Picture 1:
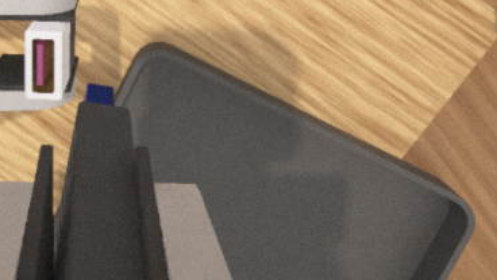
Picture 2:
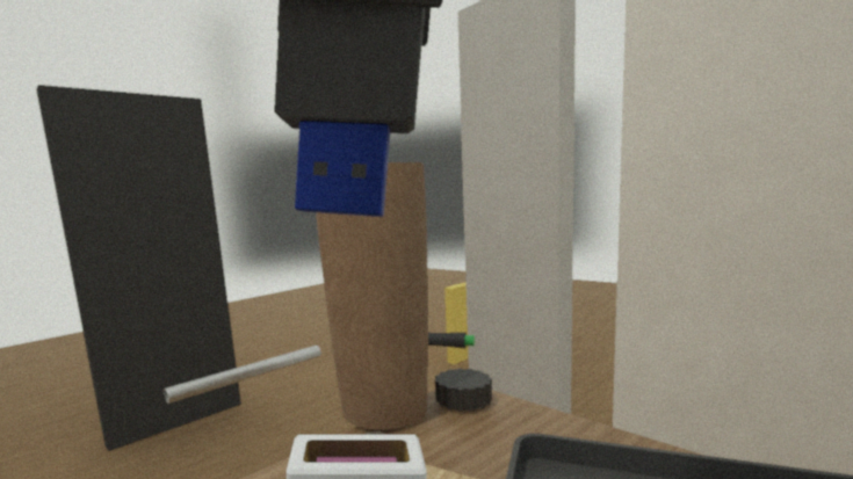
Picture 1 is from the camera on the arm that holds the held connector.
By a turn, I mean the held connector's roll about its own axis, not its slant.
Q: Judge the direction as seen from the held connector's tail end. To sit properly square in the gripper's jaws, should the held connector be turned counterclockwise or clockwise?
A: Counterclockwise

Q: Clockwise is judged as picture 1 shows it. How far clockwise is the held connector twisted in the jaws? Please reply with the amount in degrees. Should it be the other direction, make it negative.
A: +9

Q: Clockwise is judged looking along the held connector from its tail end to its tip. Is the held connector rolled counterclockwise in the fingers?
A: No

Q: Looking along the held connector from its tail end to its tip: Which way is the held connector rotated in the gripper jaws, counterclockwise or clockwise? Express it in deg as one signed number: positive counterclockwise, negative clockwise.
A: -9
